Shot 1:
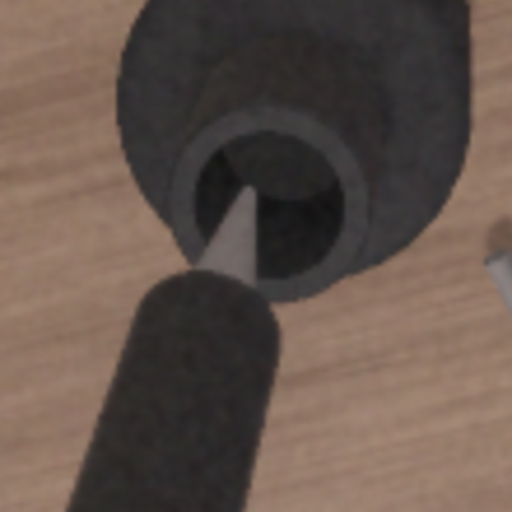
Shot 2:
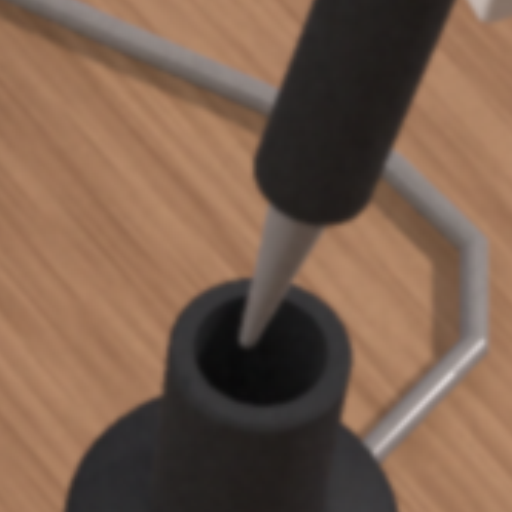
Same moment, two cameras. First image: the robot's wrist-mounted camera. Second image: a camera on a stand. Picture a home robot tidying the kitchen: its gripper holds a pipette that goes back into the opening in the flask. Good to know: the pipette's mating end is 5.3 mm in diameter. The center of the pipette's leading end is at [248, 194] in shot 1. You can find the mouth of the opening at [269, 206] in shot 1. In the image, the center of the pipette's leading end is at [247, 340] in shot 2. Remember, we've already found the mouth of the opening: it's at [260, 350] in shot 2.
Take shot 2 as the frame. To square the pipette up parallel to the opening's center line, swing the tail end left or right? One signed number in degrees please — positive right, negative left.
-8

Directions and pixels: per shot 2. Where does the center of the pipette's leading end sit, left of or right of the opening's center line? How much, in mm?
1.1 mm left

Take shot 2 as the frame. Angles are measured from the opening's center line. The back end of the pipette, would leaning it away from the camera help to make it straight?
No

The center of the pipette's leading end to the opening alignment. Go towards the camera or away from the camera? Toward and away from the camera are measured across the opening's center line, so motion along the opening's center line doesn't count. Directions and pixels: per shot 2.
away

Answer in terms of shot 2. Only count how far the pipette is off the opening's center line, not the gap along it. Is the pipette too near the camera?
Yes
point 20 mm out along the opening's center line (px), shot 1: [242, 307]
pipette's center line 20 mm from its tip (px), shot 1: [206, 342]
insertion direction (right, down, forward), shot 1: [0.04, -0.49, 0.87]
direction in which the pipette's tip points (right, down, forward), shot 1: [0.08, -0.61, 0.79]
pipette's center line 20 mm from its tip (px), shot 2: [315, 171]
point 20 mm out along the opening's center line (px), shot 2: [287, 183]
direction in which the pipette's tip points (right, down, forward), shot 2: [-0.16, 0.40, 0.90]
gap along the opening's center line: 3.4 mm
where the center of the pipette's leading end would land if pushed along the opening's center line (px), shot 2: [242, 367]
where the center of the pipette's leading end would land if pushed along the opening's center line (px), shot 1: [253, 179]
